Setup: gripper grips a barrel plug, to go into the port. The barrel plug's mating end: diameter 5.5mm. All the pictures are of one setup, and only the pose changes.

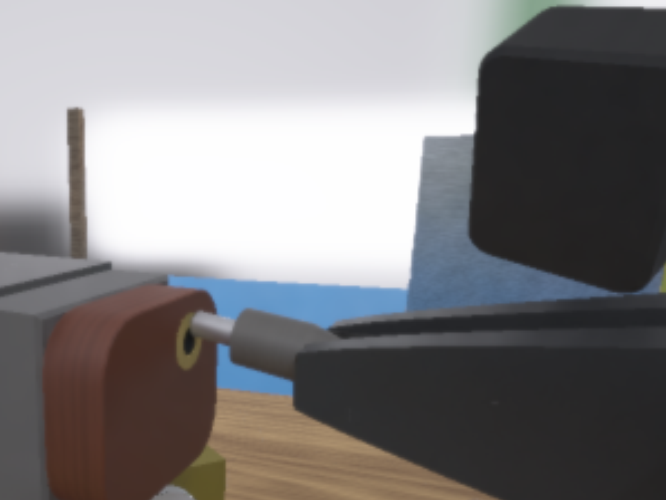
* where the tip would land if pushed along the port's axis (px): (192, 322)

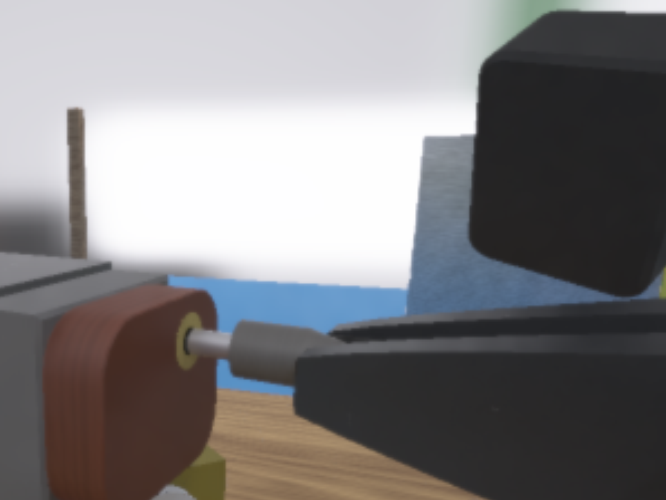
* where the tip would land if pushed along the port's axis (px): (189, 341)

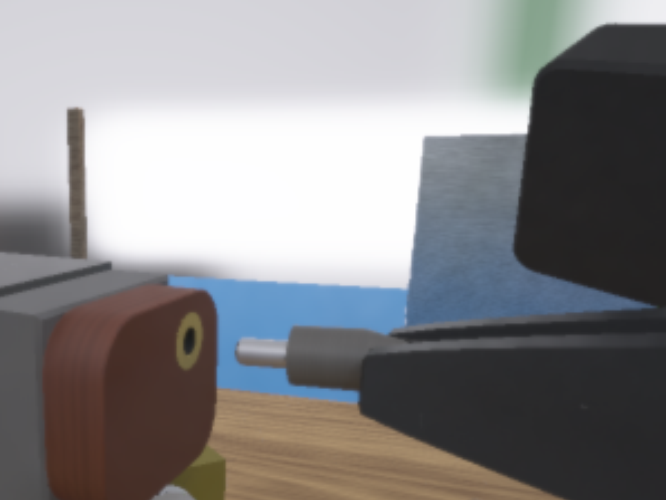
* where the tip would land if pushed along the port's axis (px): (191, 344)

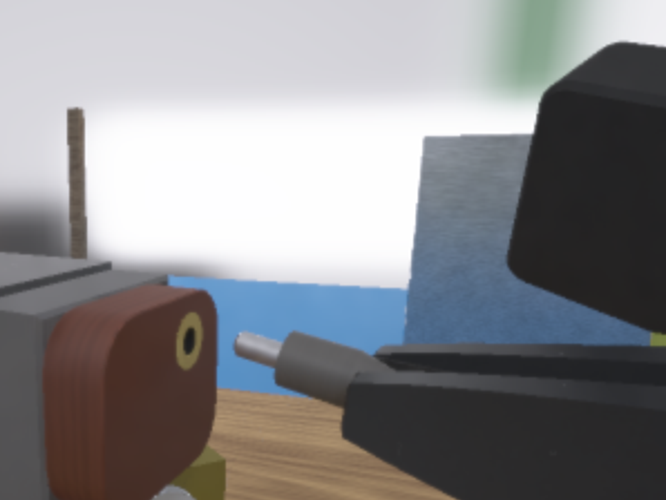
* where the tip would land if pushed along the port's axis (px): (201, 337)

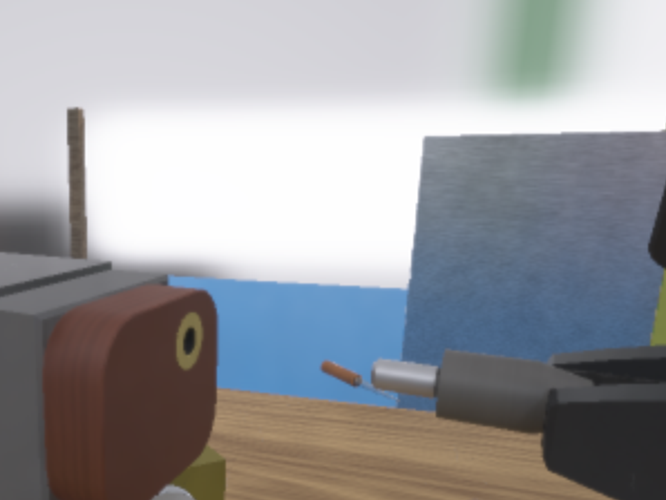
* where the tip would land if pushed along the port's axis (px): (187, 344)

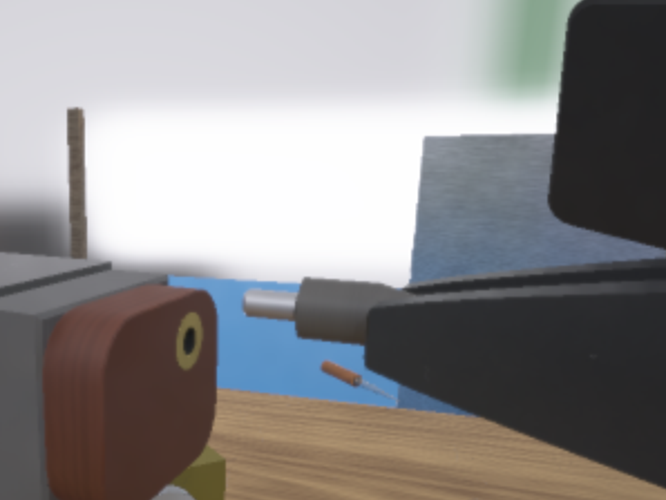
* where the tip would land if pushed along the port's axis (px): (191, 296)

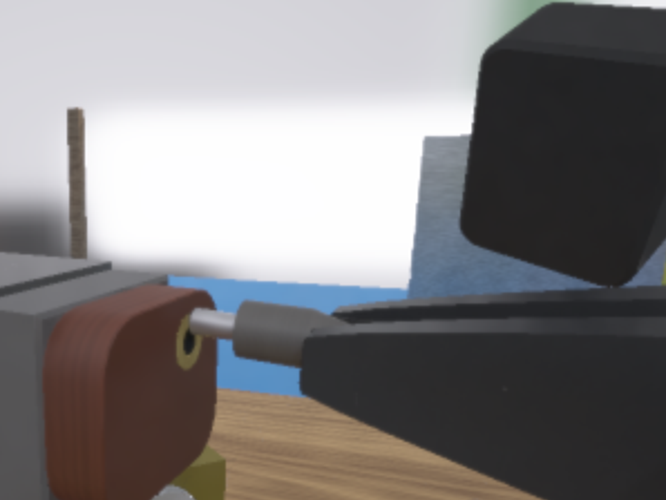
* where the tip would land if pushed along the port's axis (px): (190, 320)
